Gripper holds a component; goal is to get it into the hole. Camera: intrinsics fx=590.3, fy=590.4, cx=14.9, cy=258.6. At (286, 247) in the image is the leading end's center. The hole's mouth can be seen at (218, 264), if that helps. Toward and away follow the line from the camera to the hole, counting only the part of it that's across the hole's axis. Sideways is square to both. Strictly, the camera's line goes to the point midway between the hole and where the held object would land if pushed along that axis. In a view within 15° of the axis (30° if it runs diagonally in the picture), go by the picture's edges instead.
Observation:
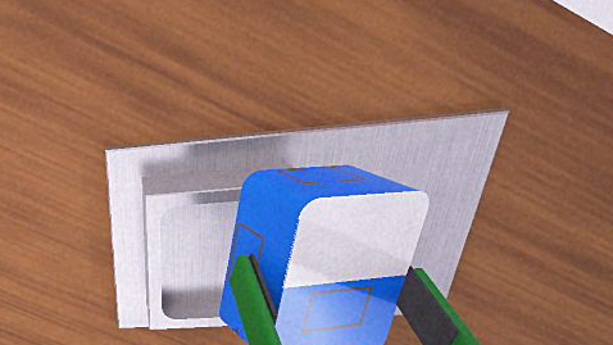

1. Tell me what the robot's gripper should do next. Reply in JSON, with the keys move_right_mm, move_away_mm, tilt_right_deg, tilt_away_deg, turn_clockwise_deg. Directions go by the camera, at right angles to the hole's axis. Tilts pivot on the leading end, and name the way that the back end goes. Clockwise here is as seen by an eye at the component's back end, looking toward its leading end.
{"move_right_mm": -19.9, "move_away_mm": 16.4, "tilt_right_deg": -22, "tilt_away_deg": 1, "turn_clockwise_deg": -10}
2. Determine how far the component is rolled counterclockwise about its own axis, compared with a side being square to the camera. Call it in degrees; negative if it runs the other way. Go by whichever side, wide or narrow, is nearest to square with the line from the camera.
+31
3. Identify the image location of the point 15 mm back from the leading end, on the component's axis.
(323, 270)
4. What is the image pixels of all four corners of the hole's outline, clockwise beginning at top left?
(159, 207), (284, 197), (270, 314), (161, 320)
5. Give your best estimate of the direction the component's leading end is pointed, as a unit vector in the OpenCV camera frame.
[-0.23, -0.41, 0.88]
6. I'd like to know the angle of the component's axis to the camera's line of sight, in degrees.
44
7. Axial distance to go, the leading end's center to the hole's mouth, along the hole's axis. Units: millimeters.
23.7 mm
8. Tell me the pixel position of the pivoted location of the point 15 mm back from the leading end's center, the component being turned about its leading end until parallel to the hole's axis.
(302, 280)
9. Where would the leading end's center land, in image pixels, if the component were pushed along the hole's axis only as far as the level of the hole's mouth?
(265, 203)
